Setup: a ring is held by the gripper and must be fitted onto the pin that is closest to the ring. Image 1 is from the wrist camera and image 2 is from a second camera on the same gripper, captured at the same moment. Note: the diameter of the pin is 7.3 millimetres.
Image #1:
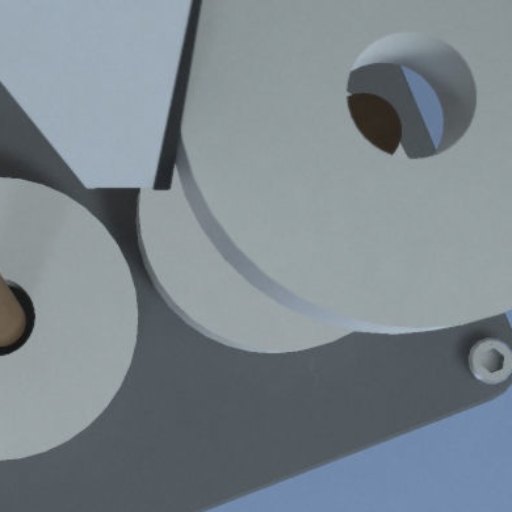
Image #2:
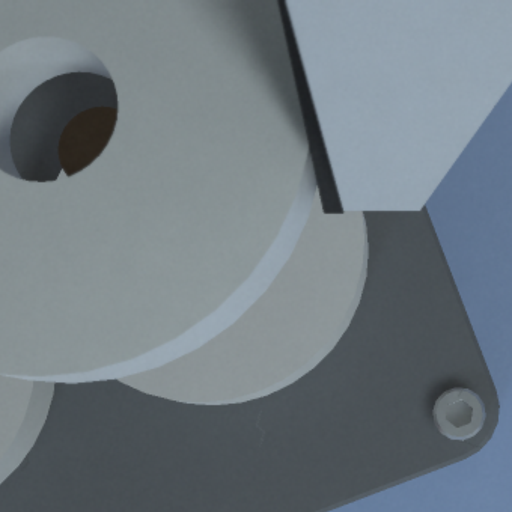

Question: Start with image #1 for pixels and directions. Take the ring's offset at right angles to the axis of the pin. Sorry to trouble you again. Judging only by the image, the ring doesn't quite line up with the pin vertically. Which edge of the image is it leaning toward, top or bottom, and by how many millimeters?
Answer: Bottom, 1 mm

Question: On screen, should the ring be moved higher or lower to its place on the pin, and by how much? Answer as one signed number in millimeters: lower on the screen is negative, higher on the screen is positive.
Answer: +1 mm
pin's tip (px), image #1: [364, 129]
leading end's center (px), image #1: [383, 120]
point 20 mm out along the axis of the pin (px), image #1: [444, 53]
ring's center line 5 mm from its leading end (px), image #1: [402, 103]
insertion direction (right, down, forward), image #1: [0.00, 0.09, 1.00]
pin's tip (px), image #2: [101, 148]
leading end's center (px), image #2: [77, 138]
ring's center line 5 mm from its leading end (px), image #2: [54, 118]
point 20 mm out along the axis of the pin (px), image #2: [4, 60]
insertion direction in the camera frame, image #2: [0.00, 0.09, 1.00]
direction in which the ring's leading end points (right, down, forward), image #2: [0.00, 0.09, 1.00]
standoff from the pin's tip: 6 mm
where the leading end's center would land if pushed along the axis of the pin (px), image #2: [101, 158]
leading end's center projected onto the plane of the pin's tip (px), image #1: [364, 138]

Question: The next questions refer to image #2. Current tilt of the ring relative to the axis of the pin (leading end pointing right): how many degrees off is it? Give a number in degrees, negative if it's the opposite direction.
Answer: 0.2
